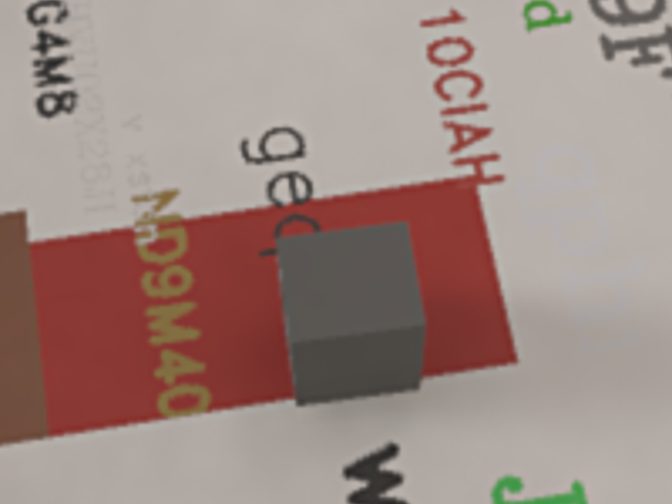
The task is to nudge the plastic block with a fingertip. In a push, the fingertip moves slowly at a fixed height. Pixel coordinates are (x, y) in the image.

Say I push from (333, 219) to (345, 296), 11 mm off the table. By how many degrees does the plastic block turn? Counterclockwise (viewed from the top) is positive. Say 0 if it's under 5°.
0
